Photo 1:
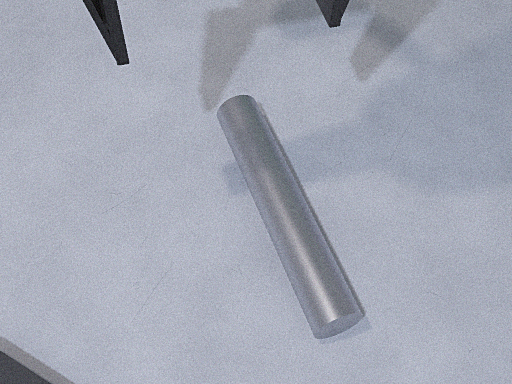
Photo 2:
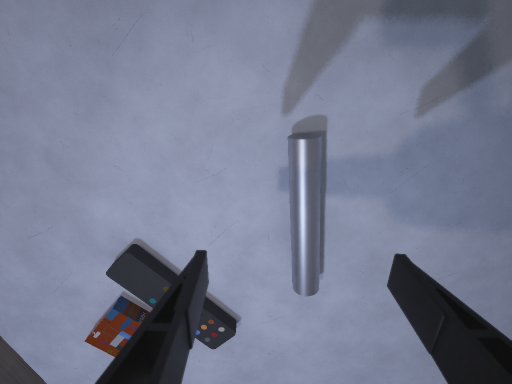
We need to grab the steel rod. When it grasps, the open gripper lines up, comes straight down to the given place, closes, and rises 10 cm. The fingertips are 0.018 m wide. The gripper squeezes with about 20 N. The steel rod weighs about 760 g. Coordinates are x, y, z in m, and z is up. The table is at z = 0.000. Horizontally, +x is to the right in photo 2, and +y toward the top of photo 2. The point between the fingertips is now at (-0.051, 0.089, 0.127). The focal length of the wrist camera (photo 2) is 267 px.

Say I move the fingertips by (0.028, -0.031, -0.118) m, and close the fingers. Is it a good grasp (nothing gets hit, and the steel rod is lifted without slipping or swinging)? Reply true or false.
true

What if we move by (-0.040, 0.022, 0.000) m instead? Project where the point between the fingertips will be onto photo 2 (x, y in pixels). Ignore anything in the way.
(217, 230)

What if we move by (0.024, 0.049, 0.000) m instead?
(359, 177)
